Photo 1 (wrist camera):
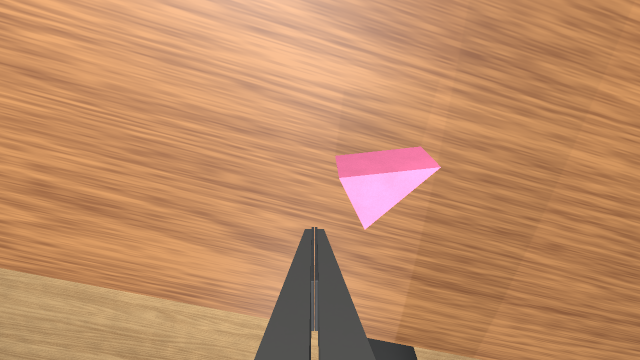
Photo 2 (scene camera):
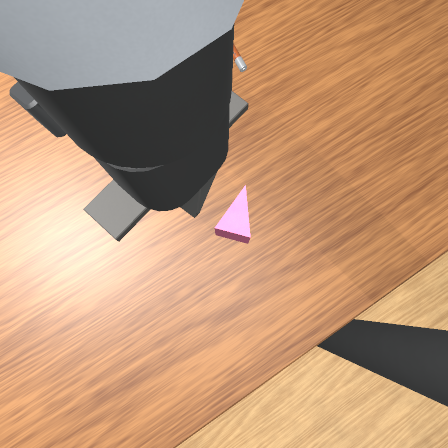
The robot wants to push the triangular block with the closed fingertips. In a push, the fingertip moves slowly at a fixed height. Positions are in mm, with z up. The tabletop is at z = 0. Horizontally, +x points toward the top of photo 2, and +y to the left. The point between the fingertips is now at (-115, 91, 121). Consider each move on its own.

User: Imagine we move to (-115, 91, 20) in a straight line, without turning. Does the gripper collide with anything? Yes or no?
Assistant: No

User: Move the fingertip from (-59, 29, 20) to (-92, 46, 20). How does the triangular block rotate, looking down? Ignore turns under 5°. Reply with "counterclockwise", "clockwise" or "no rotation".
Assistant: counterclockwise

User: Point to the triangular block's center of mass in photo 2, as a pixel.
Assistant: (236, 220)

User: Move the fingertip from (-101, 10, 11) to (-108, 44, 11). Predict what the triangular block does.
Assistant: It slides, and turns clockwise by about 35° (seen from above).

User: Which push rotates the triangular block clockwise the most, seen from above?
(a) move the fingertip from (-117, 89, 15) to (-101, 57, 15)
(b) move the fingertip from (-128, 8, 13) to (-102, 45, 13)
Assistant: (b)

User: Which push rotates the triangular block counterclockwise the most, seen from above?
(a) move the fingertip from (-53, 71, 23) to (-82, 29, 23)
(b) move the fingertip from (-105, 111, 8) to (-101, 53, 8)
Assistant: (b)
